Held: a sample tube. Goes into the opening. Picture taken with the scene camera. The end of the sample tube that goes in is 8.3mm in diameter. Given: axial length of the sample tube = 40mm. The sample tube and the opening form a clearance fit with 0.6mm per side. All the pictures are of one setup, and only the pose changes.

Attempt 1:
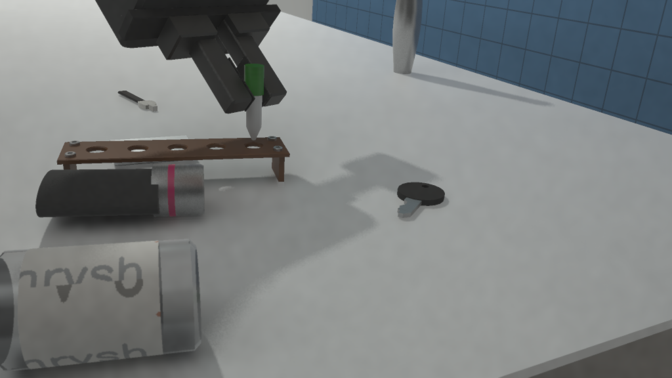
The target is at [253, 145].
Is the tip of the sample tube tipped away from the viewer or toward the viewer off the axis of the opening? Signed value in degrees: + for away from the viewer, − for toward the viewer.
0.0

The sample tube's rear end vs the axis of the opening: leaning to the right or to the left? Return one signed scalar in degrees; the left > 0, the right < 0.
0.0

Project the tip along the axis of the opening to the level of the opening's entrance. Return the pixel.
[253, 145]

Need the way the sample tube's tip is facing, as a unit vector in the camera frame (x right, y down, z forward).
[-0.06, 0.93, 0.37]

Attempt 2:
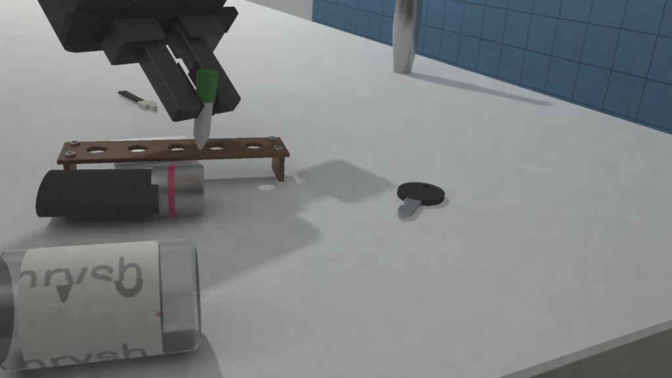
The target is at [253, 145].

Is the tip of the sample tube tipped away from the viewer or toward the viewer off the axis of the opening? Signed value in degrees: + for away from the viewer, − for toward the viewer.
-2.2

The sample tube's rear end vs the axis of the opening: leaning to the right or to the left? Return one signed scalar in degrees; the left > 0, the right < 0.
-6.8

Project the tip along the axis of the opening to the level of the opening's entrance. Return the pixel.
[200, 153]

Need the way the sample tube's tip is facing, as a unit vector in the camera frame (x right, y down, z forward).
[-0.17, 0.93, 0.32]

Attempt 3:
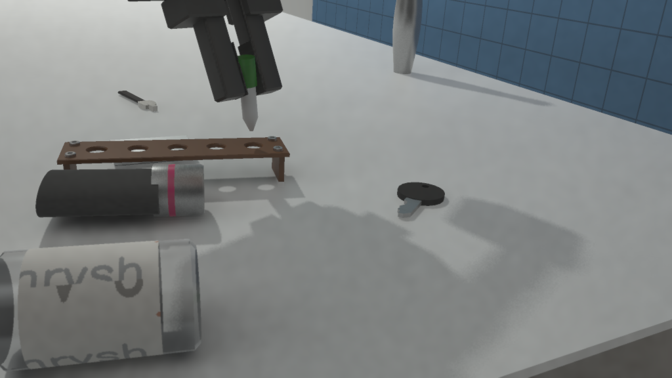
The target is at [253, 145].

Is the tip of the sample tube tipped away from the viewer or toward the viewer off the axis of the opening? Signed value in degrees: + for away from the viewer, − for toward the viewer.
+4.8

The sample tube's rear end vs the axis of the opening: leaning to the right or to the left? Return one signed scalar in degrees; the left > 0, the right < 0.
+5.2

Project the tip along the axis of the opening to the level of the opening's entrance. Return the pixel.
[251, 144]

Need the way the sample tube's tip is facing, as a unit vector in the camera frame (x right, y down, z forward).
[0.02, 0.89, 0.46]

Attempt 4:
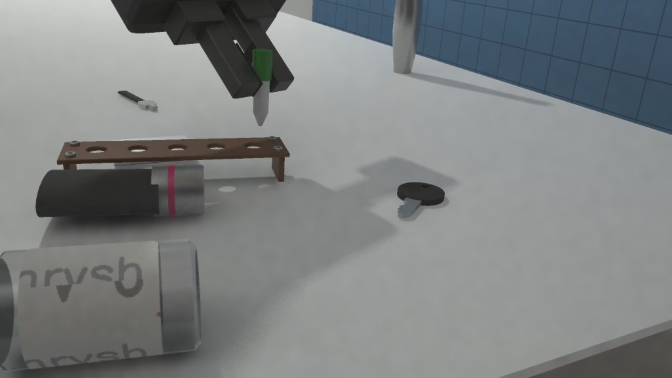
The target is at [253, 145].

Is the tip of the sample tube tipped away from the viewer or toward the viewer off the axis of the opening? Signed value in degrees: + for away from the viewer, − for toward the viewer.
+0.2

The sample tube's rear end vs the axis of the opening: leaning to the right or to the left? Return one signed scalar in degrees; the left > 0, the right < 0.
-1.0

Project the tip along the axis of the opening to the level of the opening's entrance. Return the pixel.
[259, 144]

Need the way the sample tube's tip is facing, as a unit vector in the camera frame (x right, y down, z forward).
[-0.08, 0.92, 0.38]

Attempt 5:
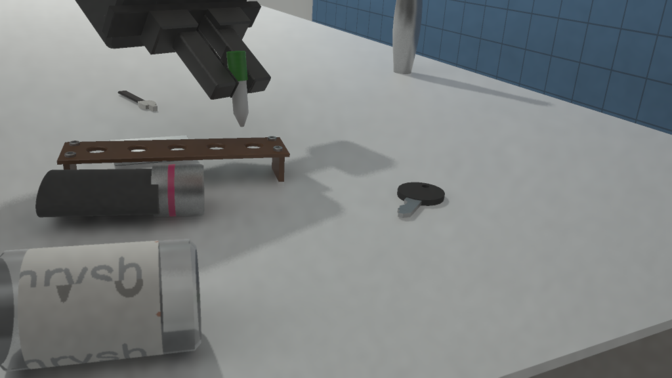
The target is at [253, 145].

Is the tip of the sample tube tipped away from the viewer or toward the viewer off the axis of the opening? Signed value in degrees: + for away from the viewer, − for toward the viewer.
-5.4

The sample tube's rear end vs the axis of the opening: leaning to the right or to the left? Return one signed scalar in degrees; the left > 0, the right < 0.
+4.8

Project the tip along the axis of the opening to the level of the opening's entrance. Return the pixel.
[242, 140]

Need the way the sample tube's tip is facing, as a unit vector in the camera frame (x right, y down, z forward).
[0.04, 0.95, 0.30]
